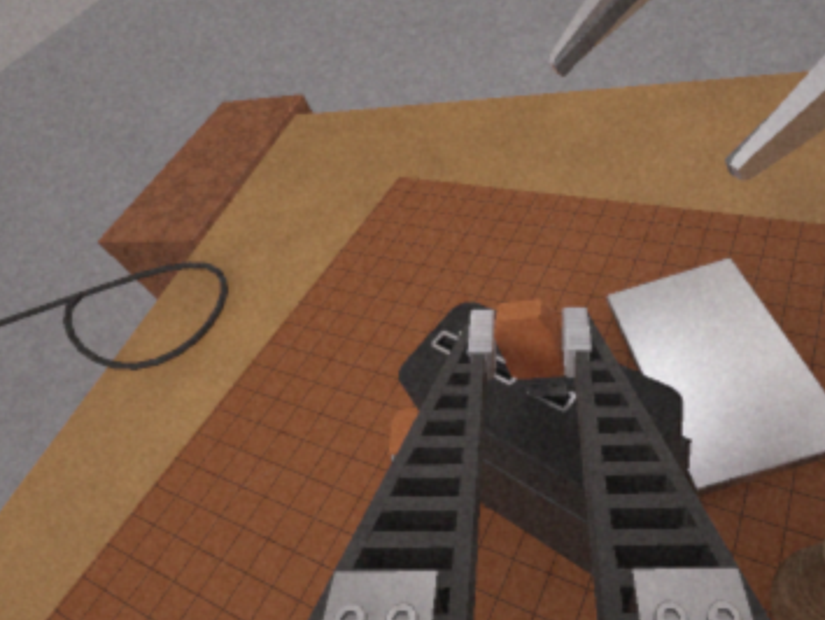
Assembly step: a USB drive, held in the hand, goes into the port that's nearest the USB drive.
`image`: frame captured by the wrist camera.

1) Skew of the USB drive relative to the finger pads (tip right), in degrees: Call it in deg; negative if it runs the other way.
+12

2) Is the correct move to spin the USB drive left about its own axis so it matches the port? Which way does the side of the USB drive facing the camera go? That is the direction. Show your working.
Across its tip, its midline runs from (529, 390) to (569, 388)
Matched to the port, that would run from (532, 381) to (566, 397)
So it's rolled about 30° right
=> Yes

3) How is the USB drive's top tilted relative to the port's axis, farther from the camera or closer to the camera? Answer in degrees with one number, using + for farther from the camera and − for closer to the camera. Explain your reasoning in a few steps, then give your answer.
Tip at (549, 389)
30 mm back along its center line: (525, 326)
If it were straight, that would be at (530, 324)
The difference has a component of 0.1 px closer to the camera
At about 3.07 px/mm, that's 0.1 / 3.07 = 0.0 mm
Its top leans asin(0.0 / 30) = 0° that way
=> 0

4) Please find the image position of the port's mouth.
(550, 393)

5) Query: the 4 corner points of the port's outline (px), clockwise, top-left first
(538, 379), (572, 395), (563, 408), (529, 391)

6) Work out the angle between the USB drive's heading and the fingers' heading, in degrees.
81

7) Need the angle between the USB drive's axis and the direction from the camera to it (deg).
34

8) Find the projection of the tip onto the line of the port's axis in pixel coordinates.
(549, 388)

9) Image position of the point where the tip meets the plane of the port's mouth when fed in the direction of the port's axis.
(550, 393)
